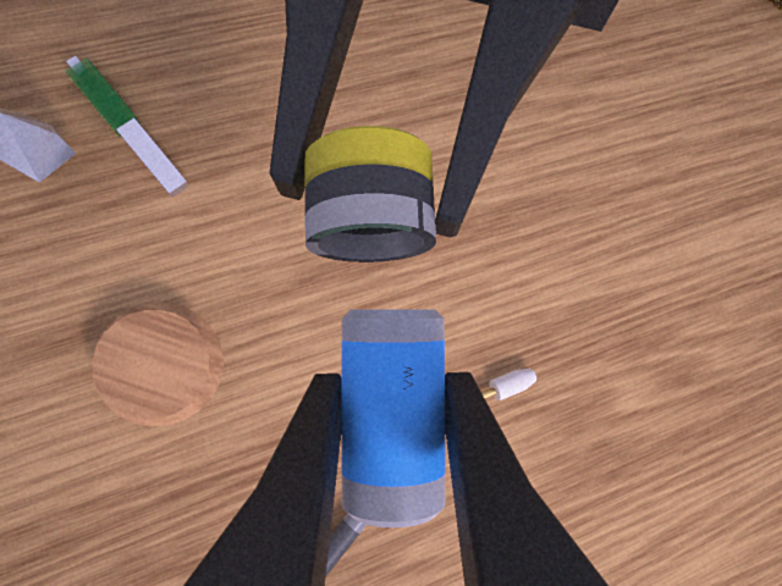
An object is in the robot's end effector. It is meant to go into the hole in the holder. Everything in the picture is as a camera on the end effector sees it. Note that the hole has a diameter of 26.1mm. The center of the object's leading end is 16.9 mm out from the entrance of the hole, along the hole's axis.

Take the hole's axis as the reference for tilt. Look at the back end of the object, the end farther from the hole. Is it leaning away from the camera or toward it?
Away

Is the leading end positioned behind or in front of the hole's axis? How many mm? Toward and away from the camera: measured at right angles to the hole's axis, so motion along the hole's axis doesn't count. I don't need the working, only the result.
2.8 mm in front

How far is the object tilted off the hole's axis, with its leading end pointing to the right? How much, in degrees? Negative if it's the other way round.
2

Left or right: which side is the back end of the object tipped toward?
Left

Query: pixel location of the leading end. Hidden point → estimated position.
(392, 309)

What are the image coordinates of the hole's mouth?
(371, 245)

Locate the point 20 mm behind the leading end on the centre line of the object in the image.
(393, 394)

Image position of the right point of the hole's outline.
(424, 243)

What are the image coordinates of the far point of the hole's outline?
(372, 259)

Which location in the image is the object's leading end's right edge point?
(435, 309)

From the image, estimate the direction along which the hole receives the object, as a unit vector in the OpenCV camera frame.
[-0.04, -0.98, 0.19]

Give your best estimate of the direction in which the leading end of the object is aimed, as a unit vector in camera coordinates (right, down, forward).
[0.00, -1.00, 0.02]

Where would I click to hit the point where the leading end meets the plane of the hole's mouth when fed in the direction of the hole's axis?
(390, 240)

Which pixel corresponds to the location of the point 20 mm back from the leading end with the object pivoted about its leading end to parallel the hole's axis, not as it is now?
(396, 395)

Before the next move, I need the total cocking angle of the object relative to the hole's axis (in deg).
10
